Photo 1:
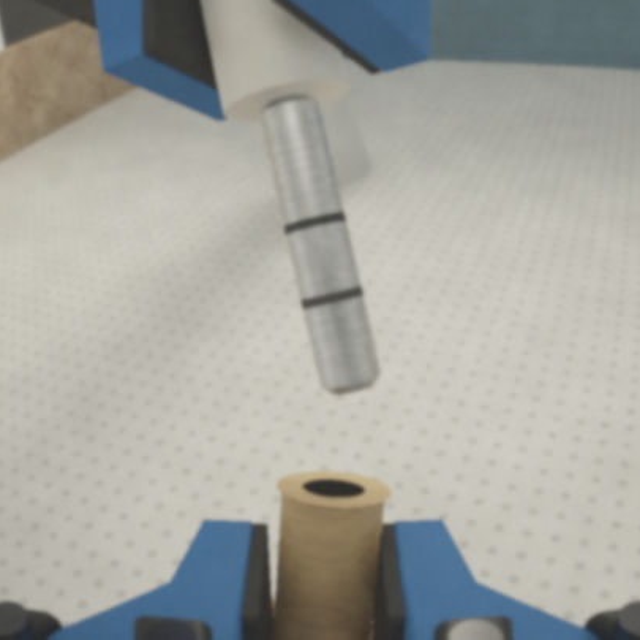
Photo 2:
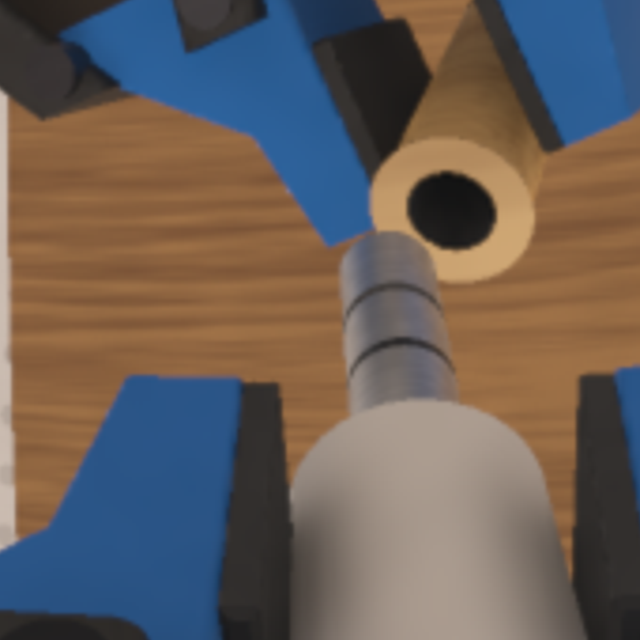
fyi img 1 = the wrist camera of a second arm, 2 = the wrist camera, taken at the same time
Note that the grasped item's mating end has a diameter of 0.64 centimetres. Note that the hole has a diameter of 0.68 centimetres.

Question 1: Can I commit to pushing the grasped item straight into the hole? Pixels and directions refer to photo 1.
Not yet. Tilt the grasped item's back end 17° right, pivoting on its tip. Move the grasped item 1.2 mm left and 2.5 mm away from the camera. Then slide it straight in.
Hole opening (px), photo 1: (333, 488)
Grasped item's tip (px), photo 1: (353, 389)
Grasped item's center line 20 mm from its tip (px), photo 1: (308, 195)
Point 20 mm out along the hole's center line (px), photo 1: (347, 302)
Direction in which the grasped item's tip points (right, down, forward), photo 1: [0.23, 0.97, -0.10]
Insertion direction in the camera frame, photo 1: [-0.07, 1.00, -0.07]
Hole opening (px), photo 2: (451, 211)
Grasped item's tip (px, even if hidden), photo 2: (387, 267)
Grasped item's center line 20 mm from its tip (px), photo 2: (405, 414)
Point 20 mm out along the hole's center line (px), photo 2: (391, 362)
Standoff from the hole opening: 11.4 mm
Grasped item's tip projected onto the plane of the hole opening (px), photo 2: (422, 188)
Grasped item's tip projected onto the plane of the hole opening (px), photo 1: (344, 496)
